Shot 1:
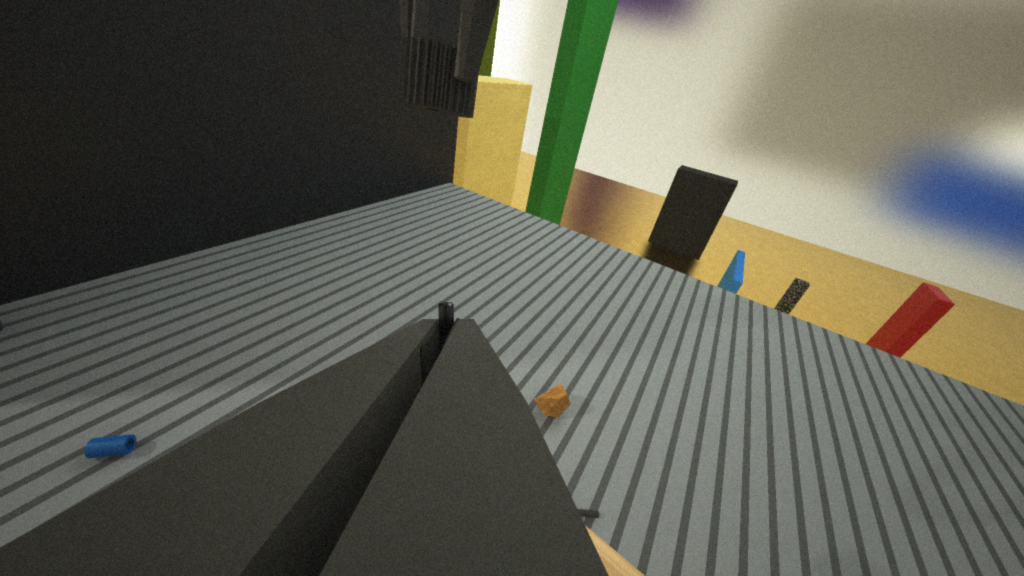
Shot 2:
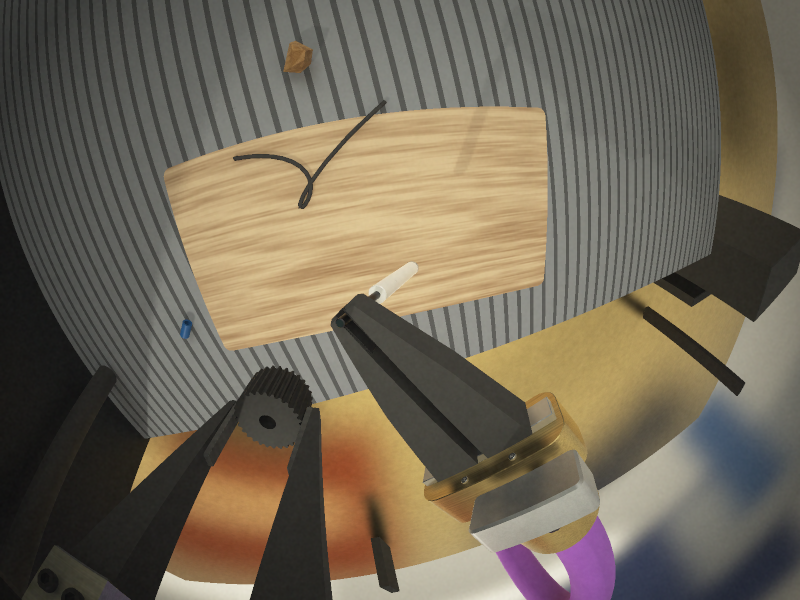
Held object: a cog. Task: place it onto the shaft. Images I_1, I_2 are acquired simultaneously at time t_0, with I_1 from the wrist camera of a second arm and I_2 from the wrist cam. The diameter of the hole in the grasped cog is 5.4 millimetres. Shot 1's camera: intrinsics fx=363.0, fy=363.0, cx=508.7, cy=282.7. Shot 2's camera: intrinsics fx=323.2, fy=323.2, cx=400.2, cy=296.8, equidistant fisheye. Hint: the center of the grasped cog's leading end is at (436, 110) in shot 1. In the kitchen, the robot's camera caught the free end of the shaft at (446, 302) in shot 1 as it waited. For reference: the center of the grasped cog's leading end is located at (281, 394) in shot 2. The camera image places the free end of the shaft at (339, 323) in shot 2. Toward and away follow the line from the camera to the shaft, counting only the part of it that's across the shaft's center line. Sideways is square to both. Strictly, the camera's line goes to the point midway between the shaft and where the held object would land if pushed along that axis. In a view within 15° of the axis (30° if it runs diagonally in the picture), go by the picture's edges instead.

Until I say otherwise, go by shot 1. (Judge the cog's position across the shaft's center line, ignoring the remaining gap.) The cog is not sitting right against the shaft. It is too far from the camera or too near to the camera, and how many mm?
Too near to the camera, by 6.2 mm.
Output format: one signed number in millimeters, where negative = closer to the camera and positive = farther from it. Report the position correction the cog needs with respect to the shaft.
6.2
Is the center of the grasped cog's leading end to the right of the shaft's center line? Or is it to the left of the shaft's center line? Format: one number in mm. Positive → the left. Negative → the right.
+1.6
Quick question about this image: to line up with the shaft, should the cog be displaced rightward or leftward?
It should be displaced rightward.
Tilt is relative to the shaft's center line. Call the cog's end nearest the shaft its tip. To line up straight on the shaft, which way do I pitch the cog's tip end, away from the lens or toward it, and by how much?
Toward the lens, 15°
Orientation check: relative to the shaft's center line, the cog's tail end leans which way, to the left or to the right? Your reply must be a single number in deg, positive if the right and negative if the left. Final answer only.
+8
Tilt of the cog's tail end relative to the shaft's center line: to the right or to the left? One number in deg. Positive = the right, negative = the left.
+8
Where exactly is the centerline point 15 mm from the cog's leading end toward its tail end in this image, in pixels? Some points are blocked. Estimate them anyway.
(441, 52)
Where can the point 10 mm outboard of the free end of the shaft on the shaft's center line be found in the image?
(445, 272)
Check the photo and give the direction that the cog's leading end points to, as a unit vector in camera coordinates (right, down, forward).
[-0.17, 0.93, 0.33]
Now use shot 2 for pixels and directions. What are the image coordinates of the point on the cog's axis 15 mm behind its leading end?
(267, 421)
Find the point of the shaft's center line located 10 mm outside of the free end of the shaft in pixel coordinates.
(330, 330)
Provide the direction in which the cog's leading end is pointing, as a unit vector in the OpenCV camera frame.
[-0.04, -0.30, 0.95]
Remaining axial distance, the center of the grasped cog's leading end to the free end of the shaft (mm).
58.4 mm
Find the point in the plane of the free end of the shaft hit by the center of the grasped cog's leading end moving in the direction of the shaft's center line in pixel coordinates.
(347, 333)
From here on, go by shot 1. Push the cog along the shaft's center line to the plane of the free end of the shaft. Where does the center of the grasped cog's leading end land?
(441, 306)
